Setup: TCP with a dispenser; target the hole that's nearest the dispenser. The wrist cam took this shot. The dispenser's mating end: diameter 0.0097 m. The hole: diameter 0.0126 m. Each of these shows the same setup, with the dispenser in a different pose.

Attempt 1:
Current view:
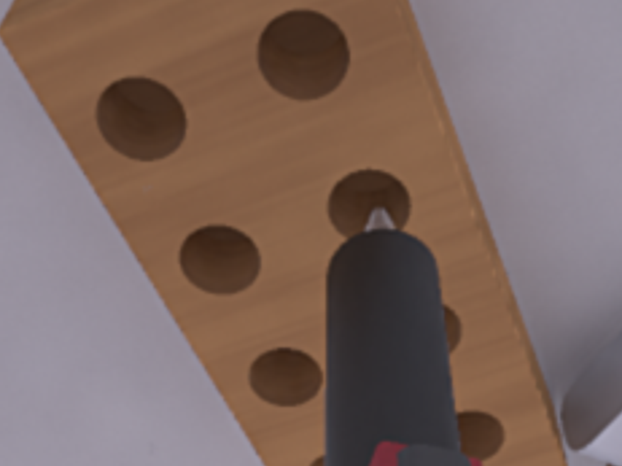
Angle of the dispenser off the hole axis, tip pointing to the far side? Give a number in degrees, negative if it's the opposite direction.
0
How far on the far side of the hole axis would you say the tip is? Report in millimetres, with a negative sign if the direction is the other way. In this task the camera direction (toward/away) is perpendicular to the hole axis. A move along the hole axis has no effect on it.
0.5
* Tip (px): (379, 214)

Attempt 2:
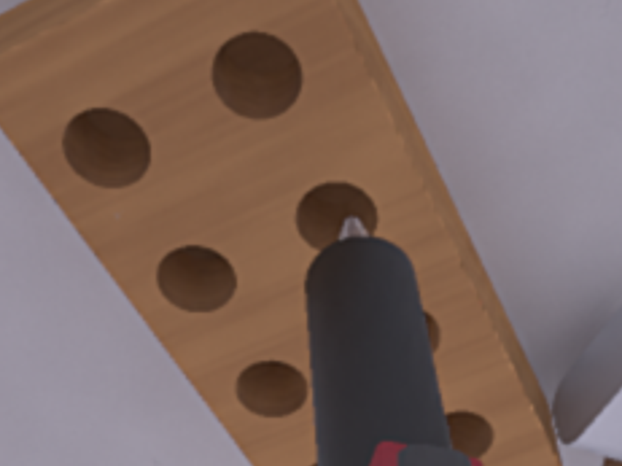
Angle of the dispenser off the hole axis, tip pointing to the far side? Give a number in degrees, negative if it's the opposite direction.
1
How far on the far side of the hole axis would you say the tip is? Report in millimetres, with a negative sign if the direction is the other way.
-1.0
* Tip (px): (351, 223)
